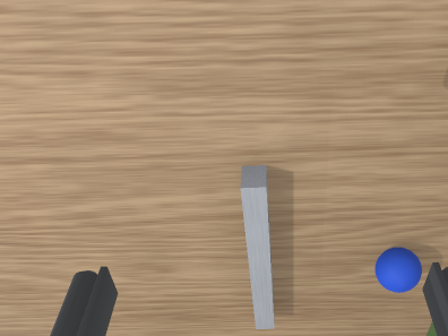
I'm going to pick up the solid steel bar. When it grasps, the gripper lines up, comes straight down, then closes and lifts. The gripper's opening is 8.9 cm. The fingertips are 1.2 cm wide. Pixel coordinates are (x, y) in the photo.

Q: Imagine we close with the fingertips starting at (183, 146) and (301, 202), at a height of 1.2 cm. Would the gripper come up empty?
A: Yes.
